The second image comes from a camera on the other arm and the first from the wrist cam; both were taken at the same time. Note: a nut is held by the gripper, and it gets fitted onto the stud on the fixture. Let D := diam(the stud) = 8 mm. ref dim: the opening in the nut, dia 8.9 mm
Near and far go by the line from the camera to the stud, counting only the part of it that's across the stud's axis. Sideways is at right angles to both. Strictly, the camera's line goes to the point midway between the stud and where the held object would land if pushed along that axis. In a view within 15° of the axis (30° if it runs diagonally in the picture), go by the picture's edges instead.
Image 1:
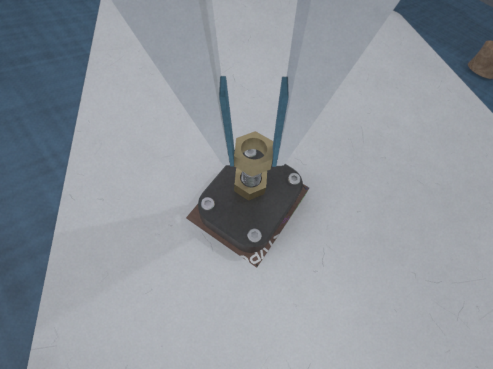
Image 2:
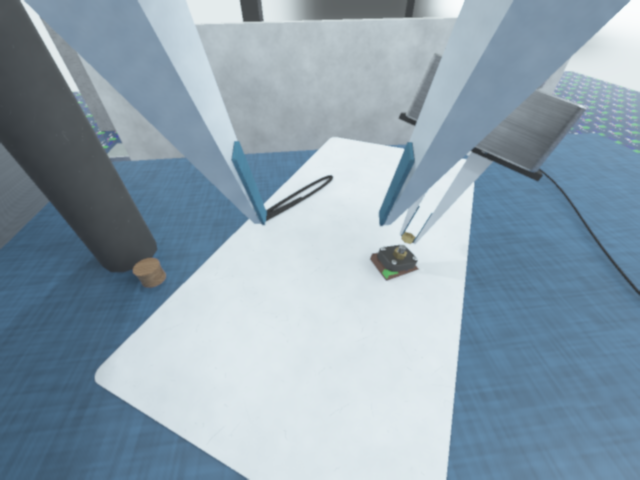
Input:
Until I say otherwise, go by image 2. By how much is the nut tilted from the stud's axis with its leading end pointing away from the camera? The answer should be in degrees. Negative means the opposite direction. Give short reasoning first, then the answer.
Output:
Leading end at (406, 240)
10 mm back along its center line: (410, 233)
If it were straight, that would be at (410, 233)
The difference has a component of 0.1 px nearer to the camera
At about 0.46 px/mm, that's 0.1 / 0.46 = 0.2 mm
Its tail end leans asin(0.2 / 10) = 1° that way, so its leading end points further from the camera
Answer: 1
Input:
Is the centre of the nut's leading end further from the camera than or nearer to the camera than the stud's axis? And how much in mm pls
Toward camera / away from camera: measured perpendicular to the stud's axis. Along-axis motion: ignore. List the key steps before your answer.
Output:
Image 2: leading end at (406, 240), stud at (403, 246)
Image 1: leading end at (253, 159), stud at (252, 168)
Let g be the gap along the axis, d the offset away from image 2's camera, and s the offset to the right in image 2
s ≈ 0.7 mm
In image 2 it looks 7.9 mm out along the axis: 0.84 g + 0.54 d = 7.9
In image 1 it looks 3.2 mm out along the axis: 0.5 g - 0.84 d - 0.2 s = 3.2
Solving: g = 8.7 mm, d = 1.2 mm
Answer: Further, 1.2 mm
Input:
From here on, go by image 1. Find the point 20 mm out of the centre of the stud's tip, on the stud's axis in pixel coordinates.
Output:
(257, 138)
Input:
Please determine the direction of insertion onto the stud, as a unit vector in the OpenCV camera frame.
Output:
[-0.08, 0.44, 0.89]
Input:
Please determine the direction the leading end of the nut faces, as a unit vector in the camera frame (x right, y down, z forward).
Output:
[-0.05, 0.47, 0.88]
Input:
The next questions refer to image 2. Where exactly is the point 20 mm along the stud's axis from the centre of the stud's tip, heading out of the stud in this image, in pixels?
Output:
(410, 232)
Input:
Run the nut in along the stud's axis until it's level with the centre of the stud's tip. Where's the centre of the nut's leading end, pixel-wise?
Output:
(404, 246)
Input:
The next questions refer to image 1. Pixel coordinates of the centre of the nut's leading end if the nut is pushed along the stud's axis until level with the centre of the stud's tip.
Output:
(251, 170)
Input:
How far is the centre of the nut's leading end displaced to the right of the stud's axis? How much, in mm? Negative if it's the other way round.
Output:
-0.4
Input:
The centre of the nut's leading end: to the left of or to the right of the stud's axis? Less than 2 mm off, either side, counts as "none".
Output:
none
